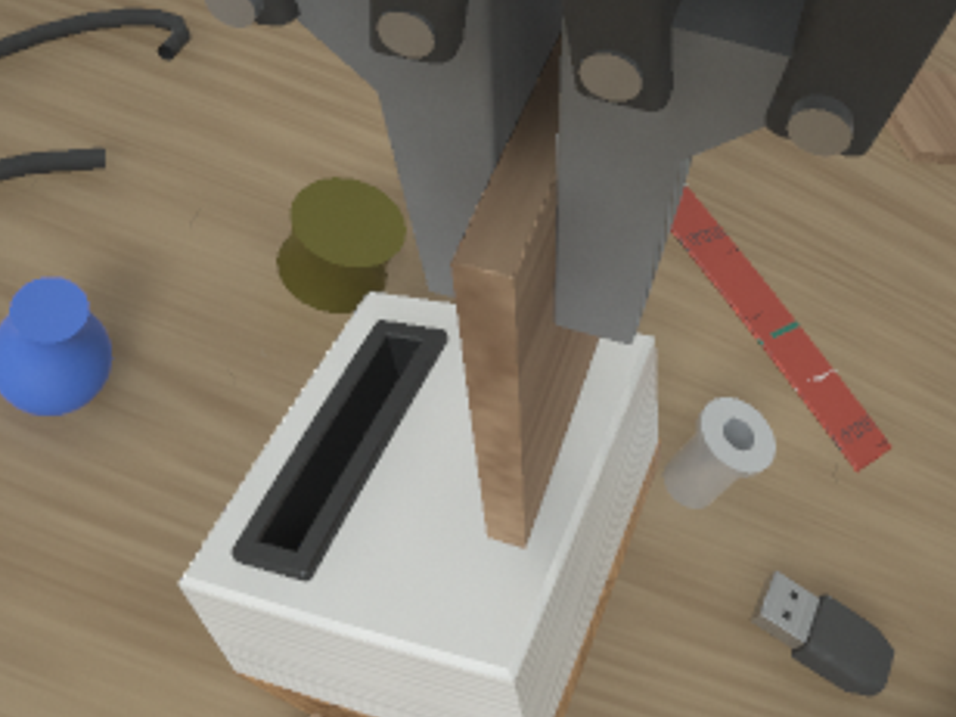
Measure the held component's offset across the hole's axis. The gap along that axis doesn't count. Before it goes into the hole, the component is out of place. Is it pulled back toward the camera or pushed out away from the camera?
Pulled back
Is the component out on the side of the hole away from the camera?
No
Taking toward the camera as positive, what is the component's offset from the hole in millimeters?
13.8 mm
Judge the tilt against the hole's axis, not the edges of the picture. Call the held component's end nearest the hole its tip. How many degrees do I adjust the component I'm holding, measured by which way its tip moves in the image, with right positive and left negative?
1.6°
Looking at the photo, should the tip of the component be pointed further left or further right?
It should be pointed further right.
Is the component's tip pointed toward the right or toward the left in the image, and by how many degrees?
Toward the left, 1.6°
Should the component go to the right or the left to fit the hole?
It should go to the left.
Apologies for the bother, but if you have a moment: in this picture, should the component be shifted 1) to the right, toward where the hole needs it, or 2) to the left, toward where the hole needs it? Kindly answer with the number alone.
2
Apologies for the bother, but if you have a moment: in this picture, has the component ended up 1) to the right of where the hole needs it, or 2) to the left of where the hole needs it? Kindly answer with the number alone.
1
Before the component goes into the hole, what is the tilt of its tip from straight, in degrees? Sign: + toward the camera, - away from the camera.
-16.9°
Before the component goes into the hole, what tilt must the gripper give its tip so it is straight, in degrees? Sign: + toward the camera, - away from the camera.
+16.9°
